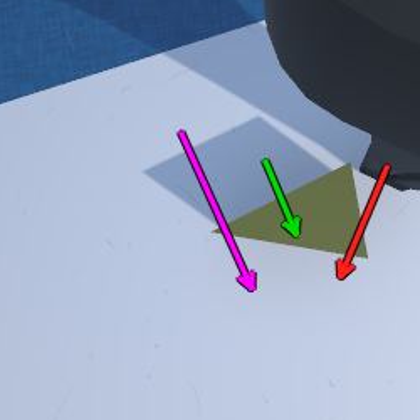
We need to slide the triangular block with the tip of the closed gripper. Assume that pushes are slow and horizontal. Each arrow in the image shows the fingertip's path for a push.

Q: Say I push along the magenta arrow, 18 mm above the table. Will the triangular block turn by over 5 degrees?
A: Yes
